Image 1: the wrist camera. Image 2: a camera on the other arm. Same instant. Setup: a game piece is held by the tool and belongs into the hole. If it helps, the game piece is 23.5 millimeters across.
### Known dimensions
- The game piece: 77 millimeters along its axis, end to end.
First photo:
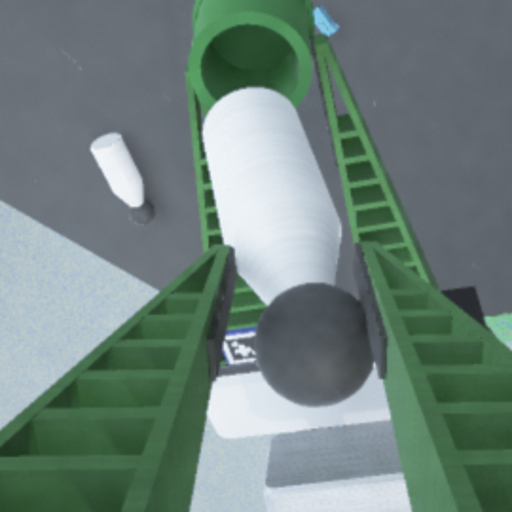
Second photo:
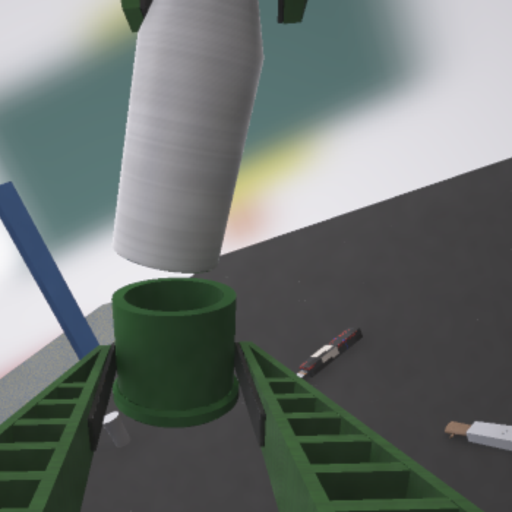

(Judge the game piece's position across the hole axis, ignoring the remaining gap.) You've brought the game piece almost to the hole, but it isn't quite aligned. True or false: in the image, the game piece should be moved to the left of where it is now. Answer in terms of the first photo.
True
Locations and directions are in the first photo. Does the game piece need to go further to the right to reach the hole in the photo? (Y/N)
N
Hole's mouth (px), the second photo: [173, 294]
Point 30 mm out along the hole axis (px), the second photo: [170, 164]
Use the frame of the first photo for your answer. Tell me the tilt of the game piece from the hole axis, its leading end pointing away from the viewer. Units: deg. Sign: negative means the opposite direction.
1
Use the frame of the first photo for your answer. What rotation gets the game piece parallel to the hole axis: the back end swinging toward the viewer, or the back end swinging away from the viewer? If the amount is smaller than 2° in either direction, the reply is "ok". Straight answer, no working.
ok
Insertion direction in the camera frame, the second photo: [0.02, 0.91, 0.41]
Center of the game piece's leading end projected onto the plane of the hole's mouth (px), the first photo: [252, 103]
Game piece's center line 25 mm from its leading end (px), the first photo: [270, 194]
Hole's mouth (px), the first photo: [250, 71]
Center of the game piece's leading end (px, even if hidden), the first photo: [251, 130]
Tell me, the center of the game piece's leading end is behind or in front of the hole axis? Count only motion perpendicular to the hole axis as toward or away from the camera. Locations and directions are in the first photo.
Behind
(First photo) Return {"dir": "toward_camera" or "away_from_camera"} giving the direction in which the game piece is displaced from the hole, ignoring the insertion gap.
{"dir": "away_from_camera"}
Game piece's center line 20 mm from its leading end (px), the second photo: [181, 160]
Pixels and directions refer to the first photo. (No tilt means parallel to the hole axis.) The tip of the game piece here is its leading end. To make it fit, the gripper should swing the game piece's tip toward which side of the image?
Right
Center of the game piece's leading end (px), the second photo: [165, 255]
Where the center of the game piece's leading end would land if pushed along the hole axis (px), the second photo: [166, 306]
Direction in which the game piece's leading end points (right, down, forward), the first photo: [-0.20, -0.68, 0.70]
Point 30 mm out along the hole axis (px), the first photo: [245, 142]
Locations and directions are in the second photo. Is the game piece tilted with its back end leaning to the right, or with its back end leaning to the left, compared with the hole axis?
Right
